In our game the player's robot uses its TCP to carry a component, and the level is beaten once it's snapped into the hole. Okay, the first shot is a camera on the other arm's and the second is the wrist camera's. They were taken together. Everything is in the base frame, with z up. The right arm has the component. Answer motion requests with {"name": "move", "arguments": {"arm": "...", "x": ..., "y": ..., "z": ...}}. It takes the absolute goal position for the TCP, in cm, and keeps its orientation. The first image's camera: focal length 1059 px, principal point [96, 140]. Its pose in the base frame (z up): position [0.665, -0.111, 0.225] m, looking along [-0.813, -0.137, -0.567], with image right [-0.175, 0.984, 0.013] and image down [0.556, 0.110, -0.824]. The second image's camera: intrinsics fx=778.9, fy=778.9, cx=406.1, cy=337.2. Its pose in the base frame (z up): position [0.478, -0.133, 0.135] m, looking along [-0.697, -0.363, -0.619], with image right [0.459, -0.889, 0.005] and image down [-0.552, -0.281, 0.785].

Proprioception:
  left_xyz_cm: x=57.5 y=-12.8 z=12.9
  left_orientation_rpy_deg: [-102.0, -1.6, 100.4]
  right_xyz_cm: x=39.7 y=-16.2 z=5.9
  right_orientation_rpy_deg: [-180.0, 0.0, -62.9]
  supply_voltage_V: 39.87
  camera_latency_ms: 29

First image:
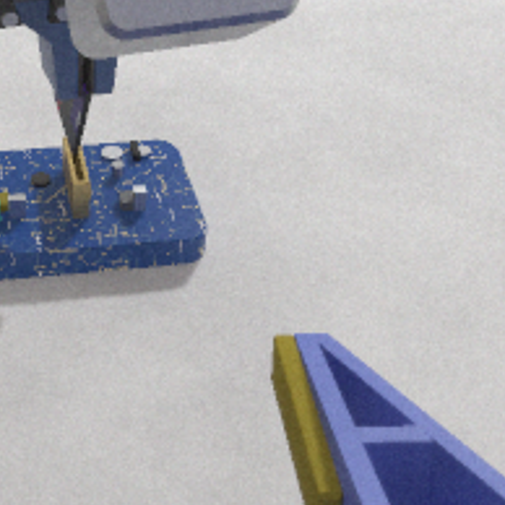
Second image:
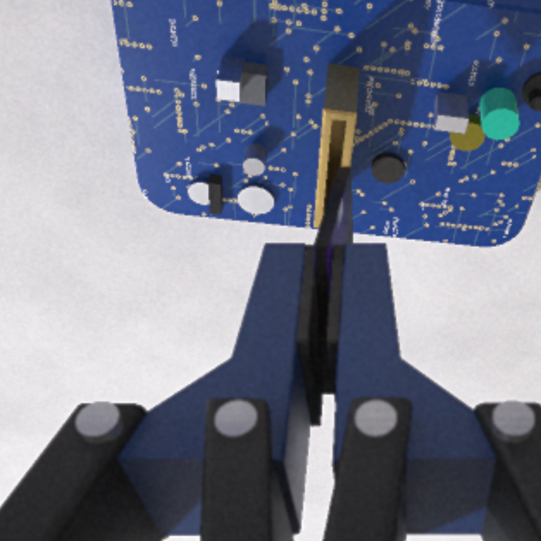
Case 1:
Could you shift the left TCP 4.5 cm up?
{"name": "move", "arguments": {"arm": "left", "x": 57.5, "y": -12.8, "z": 17.4}}
